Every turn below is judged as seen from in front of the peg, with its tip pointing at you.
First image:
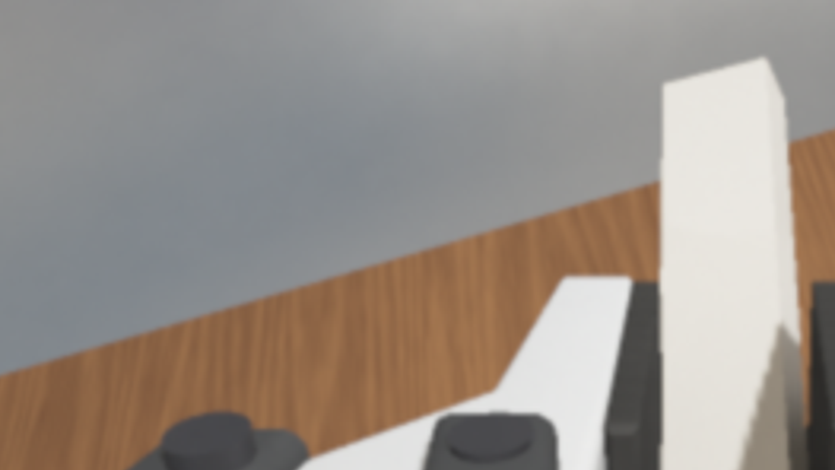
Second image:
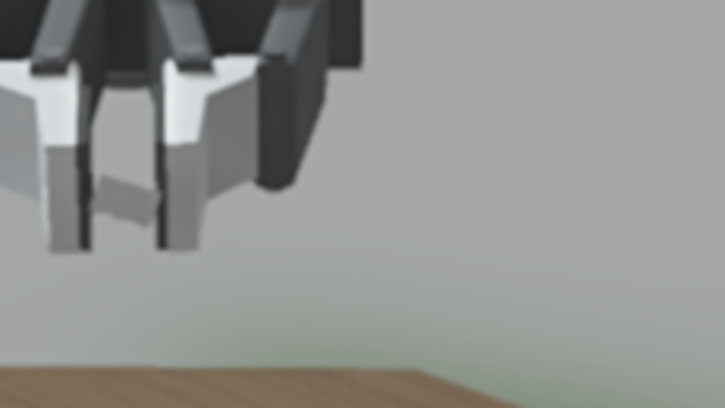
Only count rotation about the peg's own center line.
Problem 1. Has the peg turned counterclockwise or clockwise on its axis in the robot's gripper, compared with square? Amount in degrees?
clockwise, 18.6 degrees
